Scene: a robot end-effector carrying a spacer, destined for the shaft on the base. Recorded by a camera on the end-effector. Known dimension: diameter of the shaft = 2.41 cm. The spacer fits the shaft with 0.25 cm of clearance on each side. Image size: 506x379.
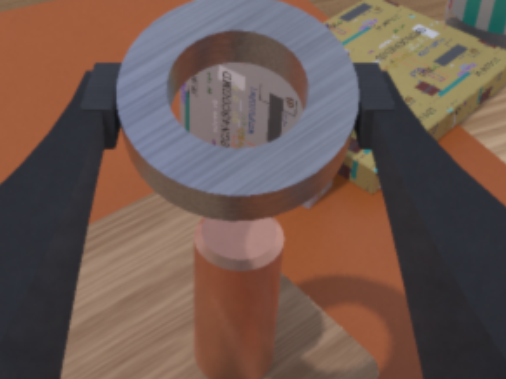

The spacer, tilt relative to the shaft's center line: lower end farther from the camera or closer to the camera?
farther
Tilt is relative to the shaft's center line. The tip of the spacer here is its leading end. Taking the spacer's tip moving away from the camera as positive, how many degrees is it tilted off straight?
20°
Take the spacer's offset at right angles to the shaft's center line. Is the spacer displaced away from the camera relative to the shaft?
No
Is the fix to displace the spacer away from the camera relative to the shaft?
Yes
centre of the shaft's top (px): (239, 231)
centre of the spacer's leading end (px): (236, 116)
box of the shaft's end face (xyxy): [201, 204, 276, 259]
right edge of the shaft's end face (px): (276, 232)
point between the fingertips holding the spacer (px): (236, 81)
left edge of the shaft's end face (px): (201, 229)
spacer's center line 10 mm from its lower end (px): (237, 91)
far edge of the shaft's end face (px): (240, 204)
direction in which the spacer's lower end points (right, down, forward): [0.00, 0.56, 0.83]
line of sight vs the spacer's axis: 32°
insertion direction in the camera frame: [-0.02, 0.81, 0.58]
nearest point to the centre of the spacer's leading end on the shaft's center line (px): (246, 81)
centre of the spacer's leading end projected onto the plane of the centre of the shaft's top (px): (231, 270)
